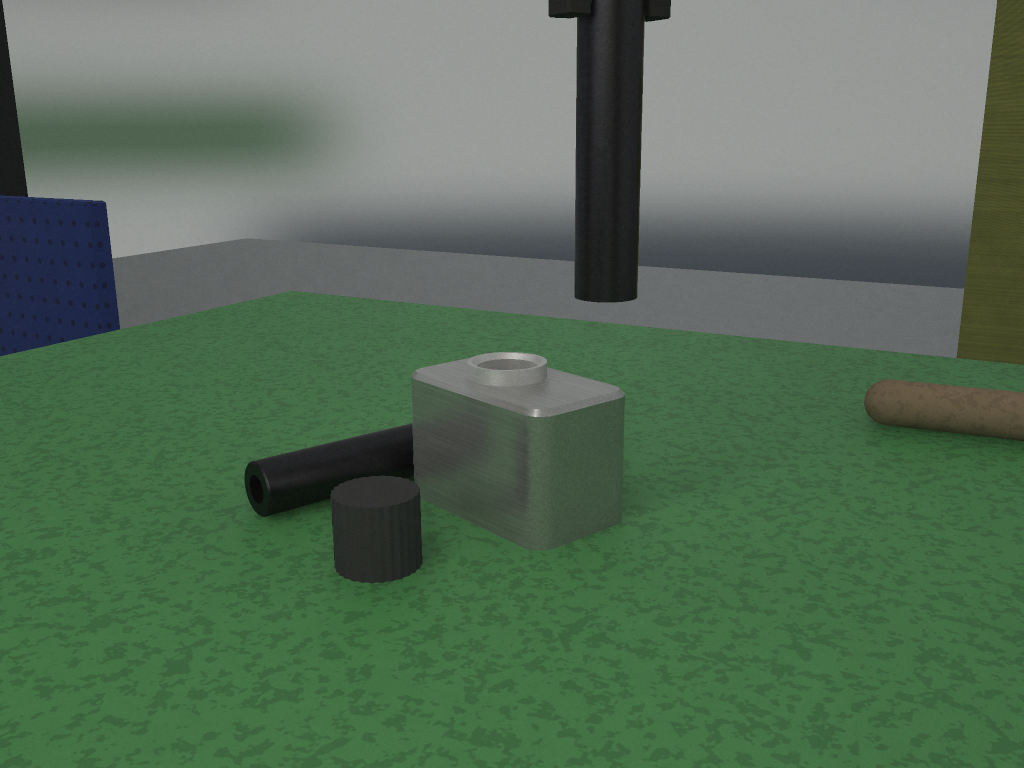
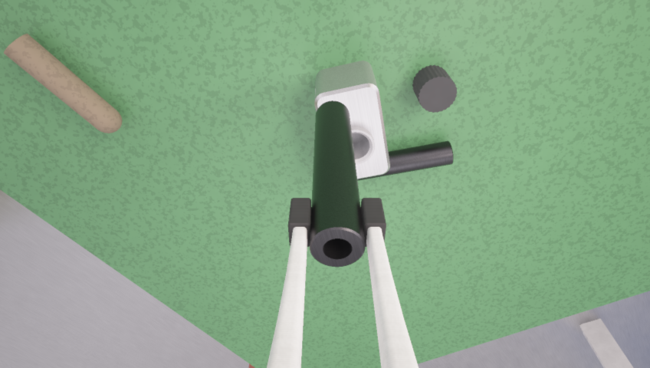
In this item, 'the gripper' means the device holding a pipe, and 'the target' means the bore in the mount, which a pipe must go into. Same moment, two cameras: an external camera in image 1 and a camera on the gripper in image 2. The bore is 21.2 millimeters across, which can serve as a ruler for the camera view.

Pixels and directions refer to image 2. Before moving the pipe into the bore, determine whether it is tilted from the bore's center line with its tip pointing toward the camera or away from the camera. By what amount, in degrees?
0°
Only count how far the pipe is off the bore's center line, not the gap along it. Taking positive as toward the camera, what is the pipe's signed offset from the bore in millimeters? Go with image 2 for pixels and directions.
+38.3 mm
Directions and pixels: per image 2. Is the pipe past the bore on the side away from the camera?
No
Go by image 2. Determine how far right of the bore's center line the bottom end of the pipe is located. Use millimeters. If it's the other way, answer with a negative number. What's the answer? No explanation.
-12.2
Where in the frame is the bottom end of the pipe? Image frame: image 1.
(605, 296)
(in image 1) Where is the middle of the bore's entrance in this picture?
(507, 361)
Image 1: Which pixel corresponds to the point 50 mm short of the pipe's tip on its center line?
(608, 133)
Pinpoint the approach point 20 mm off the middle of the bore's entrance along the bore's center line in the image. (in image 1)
(506, 304)
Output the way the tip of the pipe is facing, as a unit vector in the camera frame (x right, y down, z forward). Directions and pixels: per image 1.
[0.01, 0.97, 0.26]
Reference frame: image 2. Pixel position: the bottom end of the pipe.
(332, 116)
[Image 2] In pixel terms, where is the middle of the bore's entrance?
(354, 147)
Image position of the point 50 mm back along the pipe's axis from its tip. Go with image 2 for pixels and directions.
(334, 163)
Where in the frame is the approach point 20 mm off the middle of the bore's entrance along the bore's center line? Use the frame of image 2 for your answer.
(356, 163)
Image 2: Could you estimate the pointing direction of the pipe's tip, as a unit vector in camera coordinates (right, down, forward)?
[0.00, -0.59, 0.81]
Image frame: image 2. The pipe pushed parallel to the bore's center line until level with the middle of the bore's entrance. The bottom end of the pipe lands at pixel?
(331, 97)
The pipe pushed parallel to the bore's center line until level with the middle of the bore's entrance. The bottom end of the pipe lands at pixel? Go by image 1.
(604, 379)
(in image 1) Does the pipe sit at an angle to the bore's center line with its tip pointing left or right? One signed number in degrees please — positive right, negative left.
0
